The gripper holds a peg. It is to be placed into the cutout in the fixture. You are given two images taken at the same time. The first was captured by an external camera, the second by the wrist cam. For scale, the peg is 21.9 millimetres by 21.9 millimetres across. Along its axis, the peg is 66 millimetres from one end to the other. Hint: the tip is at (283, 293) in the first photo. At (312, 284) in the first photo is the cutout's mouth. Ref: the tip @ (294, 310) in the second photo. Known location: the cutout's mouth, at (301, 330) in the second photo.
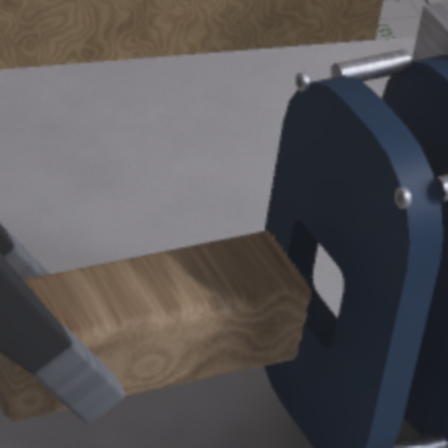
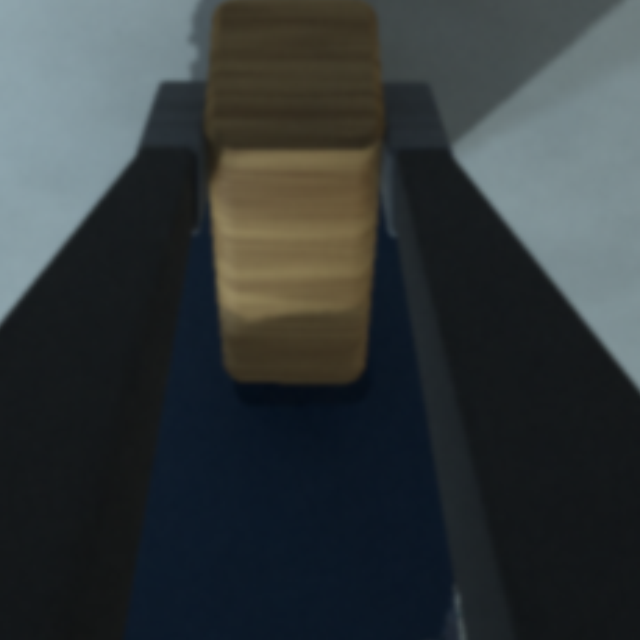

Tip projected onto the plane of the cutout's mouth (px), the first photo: (314, 286)
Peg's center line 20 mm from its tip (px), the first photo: (199, 311)
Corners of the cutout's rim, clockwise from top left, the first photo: (295, 213), (345, 276), (329, 355), (281, 291)
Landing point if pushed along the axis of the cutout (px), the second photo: (295, 332)
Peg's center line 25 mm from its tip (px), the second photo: (294, 231)
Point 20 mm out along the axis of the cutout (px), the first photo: (229, 303)
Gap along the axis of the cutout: 0.8 cm
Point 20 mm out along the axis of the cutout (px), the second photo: (299, 270)
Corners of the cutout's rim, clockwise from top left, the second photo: (235, 264), (363, 261), (373, 404), (232, 407)
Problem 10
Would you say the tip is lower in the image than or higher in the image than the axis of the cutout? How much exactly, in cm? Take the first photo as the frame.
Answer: 0.1 cm lower
